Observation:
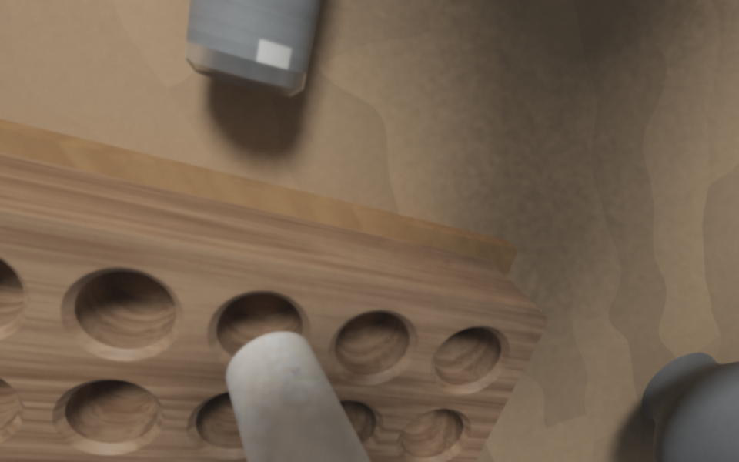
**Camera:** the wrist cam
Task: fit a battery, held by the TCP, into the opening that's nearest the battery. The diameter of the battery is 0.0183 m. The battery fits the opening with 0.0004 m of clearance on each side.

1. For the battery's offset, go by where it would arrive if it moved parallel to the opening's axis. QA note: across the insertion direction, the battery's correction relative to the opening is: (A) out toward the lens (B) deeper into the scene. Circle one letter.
A
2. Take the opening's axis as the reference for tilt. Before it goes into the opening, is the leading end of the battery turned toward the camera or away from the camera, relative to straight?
toward
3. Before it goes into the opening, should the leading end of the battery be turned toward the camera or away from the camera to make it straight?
away
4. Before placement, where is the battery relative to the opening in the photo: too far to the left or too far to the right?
It's too far to the right.
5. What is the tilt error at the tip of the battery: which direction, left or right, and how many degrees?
Left, 16°
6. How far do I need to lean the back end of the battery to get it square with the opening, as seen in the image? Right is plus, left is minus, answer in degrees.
-16°
